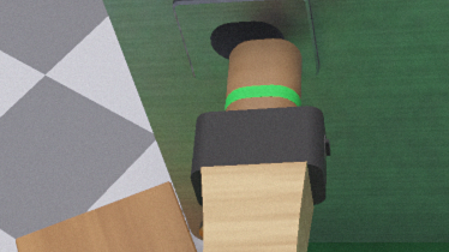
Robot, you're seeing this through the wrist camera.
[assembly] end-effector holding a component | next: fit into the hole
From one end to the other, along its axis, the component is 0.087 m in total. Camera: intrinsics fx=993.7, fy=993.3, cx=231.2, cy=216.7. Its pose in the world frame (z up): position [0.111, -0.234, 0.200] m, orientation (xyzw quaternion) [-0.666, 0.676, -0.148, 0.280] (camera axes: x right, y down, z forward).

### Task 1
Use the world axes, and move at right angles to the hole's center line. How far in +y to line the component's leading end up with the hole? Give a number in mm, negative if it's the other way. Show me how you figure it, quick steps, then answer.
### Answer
Move right ≈ -3.0 mm, along [-0.07, -0.96, -0.26]
Move away from the camera ≈ 0.7 mm, along [0.02, 0.26, -0.97]
y: -3.0 × -0.96 + 0.7 × 0.26 = 3.1 mm
=> +3.1

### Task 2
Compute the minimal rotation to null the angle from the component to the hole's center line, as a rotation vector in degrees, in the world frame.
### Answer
[0, 0, -3]

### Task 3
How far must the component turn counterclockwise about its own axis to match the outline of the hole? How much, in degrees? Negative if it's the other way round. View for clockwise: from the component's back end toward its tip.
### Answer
+1

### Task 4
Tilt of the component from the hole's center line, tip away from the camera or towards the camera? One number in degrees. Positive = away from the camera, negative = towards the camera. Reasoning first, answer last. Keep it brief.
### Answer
If it were straight, the component would be seen about 47° from end-on
It's seen about 46° from end-on
Its back end leans 47 - 46 = 1° towards the camera, so its tip points away from the camera
=> +1

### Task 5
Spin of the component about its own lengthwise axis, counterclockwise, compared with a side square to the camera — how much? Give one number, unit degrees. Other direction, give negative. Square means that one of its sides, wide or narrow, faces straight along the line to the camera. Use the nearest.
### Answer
+10

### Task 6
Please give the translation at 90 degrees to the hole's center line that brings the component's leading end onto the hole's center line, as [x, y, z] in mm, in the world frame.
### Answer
[0.2, 3.1, 0.1]

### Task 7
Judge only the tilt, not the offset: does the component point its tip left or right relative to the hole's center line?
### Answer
left

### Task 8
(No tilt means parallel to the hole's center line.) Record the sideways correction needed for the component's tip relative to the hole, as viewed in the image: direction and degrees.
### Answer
Right, 3°

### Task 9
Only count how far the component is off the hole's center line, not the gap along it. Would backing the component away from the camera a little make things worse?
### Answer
No

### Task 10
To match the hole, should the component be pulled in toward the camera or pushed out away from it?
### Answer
Pushed out

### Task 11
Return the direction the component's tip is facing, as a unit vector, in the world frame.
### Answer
[1.00, -0.02, 0.00]

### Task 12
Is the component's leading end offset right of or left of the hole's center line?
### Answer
right

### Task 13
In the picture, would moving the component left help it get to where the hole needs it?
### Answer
Yes
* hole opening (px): [247, 41]
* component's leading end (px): [265, 56]
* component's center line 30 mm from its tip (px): [256, 222]
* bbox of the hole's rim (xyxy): [210, 21, 285, 61]
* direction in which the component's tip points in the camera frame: [0.06, -0.82, 0.57]

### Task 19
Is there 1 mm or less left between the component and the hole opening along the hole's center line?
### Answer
no
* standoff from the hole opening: 3.2 mm
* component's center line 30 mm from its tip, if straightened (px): [243, 222]
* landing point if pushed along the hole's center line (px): [267, 41]
